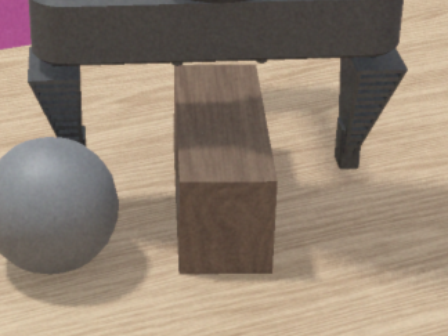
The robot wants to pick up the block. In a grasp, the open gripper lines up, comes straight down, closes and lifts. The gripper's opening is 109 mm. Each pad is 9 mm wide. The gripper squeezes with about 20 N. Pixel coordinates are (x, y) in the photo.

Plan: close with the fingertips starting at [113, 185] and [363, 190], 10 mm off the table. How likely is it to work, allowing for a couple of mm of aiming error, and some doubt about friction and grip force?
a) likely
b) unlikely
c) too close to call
a
